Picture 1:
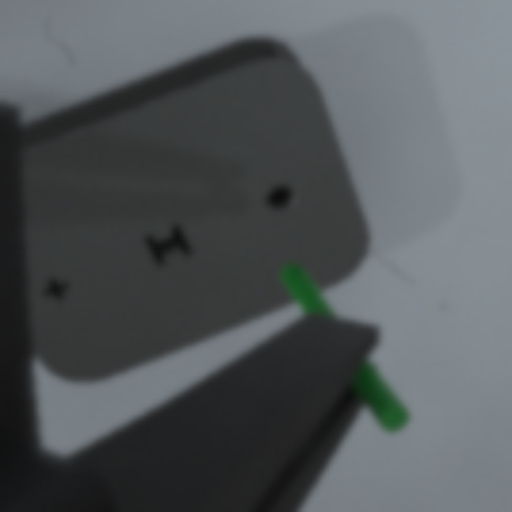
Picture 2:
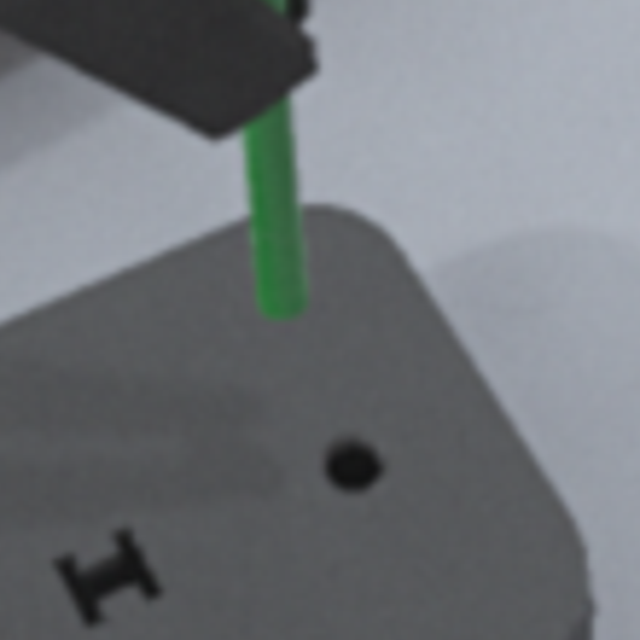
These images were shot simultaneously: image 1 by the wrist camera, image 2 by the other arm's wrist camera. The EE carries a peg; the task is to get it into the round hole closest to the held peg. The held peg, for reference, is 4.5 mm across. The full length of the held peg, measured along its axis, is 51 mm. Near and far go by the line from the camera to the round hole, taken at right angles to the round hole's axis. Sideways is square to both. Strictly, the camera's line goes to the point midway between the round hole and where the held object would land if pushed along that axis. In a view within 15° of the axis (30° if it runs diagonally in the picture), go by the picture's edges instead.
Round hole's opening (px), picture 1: (281, 199)
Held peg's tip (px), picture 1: (292, 274)
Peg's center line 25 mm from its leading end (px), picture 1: (335, 335)
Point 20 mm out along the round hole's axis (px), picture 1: (308, 247)
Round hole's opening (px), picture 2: (353, 463)
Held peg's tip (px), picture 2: (283, 301)
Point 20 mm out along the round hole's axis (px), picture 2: (347, 346)
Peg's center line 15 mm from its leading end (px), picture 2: (272, 182)
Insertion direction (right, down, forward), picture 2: [0.02, 0.66, 0.75]
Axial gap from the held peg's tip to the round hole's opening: 2.85 cm
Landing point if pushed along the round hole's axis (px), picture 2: (297, 471)
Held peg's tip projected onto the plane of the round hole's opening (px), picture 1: (256, 202)
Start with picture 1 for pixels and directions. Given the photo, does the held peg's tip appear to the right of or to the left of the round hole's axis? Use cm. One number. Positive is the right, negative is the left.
-0.49
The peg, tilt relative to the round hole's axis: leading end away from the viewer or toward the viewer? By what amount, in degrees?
7° away
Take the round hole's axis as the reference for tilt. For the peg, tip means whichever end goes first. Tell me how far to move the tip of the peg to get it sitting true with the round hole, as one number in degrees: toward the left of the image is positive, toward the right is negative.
-3°
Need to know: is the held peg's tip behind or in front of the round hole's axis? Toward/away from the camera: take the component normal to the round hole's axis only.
In front
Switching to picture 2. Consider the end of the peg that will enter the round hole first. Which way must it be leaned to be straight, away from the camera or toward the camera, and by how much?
Away from the camera, 8°
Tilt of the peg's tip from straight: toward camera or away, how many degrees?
Toward, 8°
